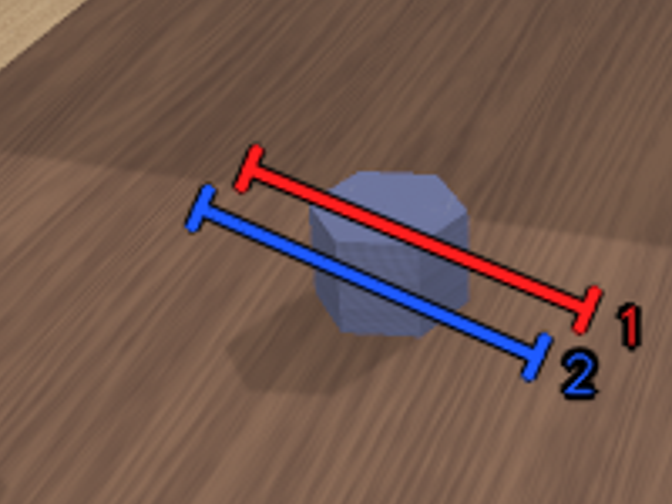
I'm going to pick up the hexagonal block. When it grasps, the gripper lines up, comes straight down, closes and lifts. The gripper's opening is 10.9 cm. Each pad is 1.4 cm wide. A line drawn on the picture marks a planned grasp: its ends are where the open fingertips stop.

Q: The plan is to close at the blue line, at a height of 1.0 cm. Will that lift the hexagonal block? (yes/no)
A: yes
